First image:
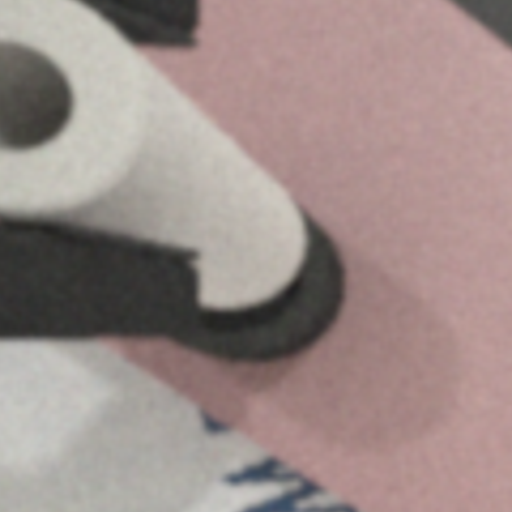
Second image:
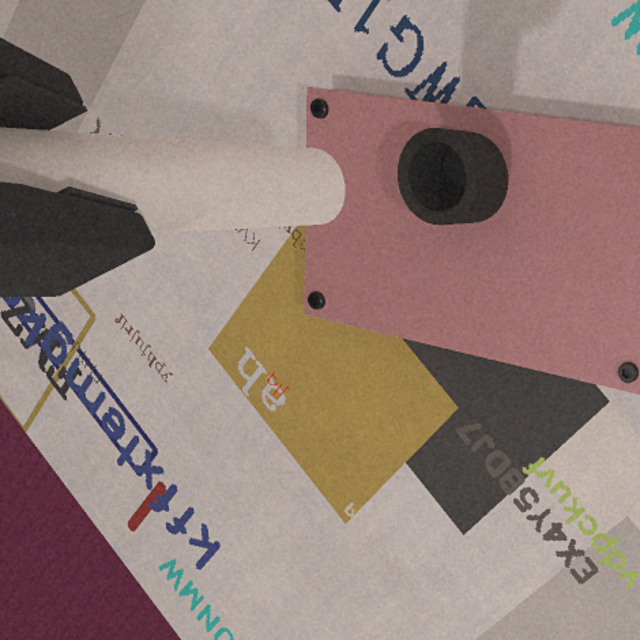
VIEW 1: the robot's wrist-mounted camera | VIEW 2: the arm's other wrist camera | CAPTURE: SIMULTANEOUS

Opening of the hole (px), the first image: (227, 266)
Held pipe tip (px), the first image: (221, 234)
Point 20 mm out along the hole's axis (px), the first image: (193, 247)
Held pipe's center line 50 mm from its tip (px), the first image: (95, 153)
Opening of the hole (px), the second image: (435, 177)
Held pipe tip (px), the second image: (315, 186)
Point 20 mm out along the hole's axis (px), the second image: (381, 175)
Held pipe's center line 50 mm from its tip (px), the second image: (74, 185)
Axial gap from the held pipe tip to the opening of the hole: 35.4 mm
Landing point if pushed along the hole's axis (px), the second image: (419, 187)
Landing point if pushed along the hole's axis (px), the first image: (276, 270)

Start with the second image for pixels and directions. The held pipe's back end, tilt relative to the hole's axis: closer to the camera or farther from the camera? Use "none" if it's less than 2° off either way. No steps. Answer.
none

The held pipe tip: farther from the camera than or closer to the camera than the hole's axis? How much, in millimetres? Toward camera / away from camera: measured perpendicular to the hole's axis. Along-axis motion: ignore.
Farther, 4.8 mm
